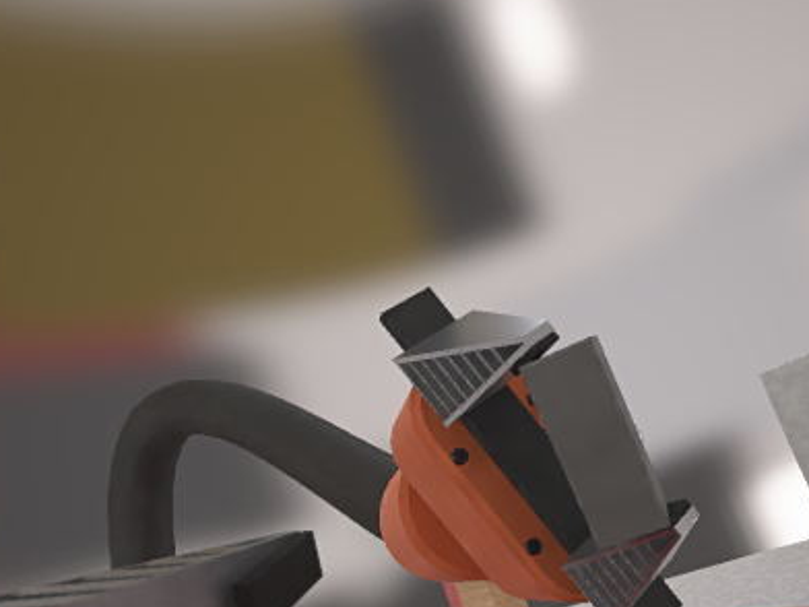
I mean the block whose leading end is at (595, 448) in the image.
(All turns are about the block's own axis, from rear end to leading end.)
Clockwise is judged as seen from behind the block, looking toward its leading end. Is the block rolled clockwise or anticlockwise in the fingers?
anticlockwise
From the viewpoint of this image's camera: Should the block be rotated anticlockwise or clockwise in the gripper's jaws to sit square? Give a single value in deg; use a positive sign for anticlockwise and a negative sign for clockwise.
15
